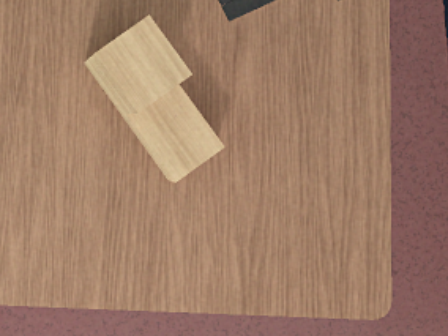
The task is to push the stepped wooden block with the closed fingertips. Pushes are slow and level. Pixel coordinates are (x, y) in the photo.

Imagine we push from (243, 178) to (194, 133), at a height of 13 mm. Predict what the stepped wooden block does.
It slides along with almost no turn.
